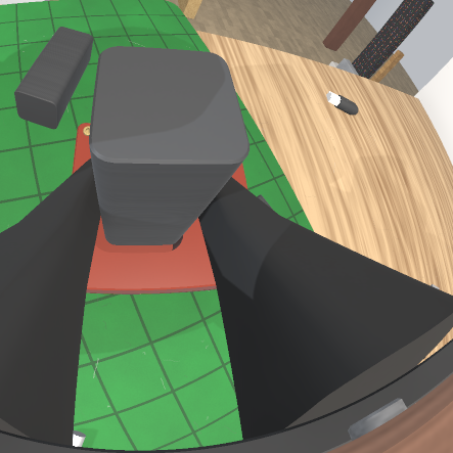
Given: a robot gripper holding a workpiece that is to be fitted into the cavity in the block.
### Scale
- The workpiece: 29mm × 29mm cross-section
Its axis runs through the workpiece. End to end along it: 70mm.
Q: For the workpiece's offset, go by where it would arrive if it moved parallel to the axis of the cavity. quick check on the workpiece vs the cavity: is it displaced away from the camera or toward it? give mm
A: toward the camera, 1 mm
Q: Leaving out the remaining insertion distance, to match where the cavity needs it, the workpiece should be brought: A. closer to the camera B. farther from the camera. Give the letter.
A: B
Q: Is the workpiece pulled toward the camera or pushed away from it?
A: pulled
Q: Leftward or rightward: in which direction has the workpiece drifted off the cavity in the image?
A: Rightward
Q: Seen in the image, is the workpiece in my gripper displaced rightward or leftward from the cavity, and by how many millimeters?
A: Rightward, 2 mm
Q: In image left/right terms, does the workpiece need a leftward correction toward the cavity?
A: Yes
